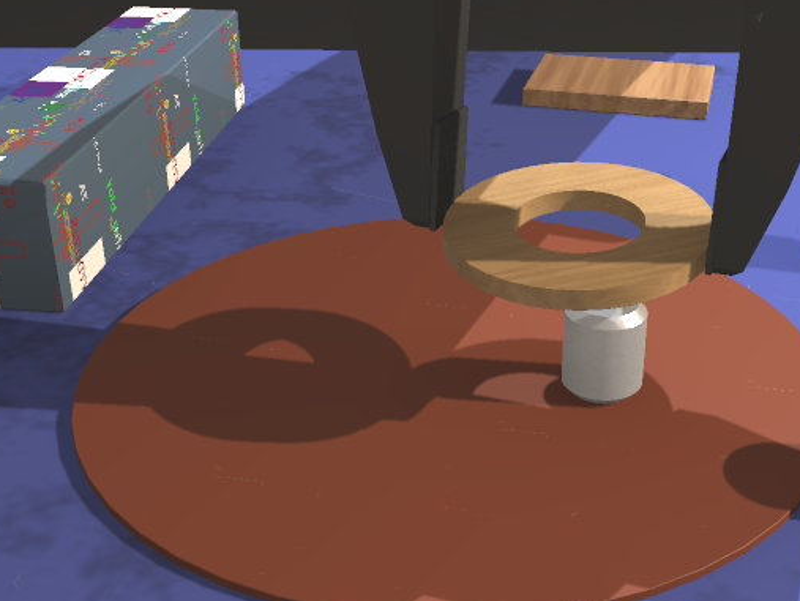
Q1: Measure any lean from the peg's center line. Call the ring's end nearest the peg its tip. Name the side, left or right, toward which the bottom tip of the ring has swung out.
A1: right

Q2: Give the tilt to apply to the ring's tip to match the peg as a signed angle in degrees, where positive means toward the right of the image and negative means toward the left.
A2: -2°

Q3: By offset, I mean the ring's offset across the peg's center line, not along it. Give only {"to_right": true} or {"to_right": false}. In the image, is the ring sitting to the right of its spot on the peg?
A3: {"to_right": false}

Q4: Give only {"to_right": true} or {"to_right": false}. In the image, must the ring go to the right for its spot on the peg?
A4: {"to_right": true}

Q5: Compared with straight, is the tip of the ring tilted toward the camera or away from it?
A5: The tip is tilted 4° away from the camera.

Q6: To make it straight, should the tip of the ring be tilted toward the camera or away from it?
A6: The tip should be tilted 4° toward the camera.
